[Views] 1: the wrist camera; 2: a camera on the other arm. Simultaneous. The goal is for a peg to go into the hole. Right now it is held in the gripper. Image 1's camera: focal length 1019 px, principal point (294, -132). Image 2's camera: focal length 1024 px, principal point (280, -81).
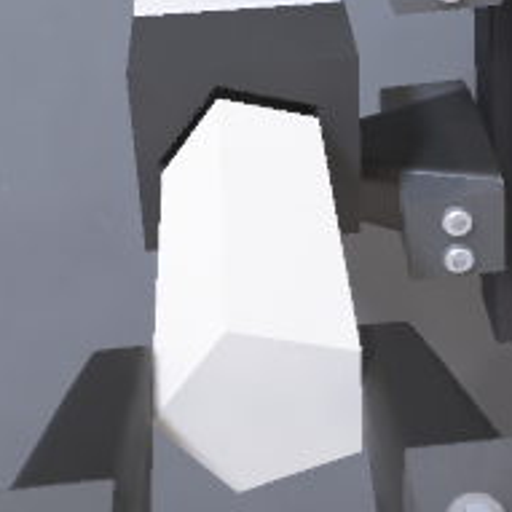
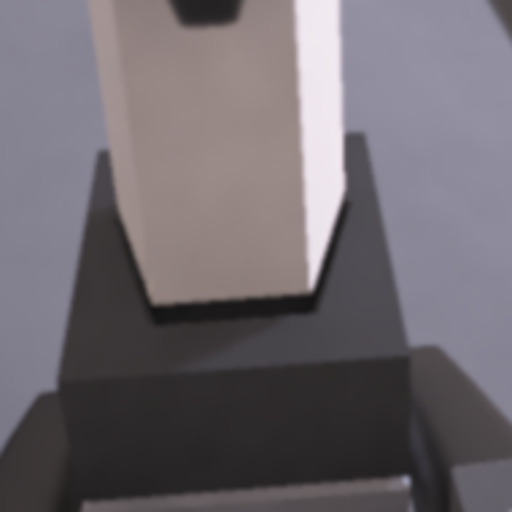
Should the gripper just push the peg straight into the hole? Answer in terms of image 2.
Yes. It's lined up and straight, so guide it straight in.
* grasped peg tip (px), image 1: (249, 166)
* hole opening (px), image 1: (249, 157)
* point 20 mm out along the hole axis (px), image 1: (256, 252)
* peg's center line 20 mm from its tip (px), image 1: (256, 263)
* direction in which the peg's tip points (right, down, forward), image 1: [-0.09, -0.37, 0.92]
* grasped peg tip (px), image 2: (231, 223)
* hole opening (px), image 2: (232, 238)
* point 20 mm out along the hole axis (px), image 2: (218, 81)
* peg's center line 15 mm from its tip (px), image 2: (220, 106)
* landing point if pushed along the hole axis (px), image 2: (232, 238)
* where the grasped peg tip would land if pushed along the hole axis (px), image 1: (249, 157)
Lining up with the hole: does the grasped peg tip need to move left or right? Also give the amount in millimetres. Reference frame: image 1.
0.0 mm
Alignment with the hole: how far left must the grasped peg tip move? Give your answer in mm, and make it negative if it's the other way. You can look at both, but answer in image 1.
0.0
